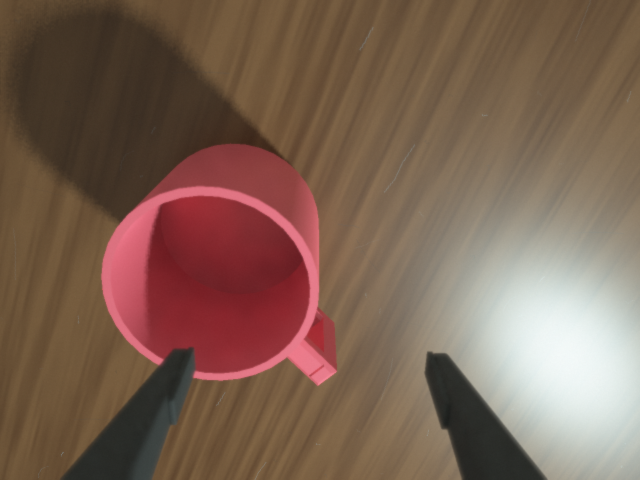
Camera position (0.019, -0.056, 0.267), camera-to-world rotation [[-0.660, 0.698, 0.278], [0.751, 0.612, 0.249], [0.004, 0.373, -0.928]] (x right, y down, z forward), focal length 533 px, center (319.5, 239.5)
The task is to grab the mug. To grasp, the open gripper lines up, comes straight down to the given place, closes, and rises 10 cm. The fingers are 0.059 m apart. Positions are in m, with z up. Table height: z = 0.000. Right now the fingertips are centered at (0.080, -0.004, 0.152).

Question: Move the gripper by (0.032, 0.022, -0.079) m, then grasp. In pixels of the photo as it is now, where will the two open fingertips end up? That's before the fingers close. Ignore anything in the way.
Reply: (232, 326) and (372, 329)

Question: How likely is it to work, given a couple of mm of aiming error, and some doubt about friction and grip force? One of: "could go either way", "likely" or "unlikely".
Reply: could go either way

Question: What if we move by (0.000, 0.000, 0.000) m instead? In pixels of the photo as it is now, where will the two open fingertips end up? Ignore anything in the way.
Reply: (195, 358) and (425, 362)

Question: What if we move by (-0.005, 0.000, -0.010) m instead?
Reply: (213, 325) and (430, 329)
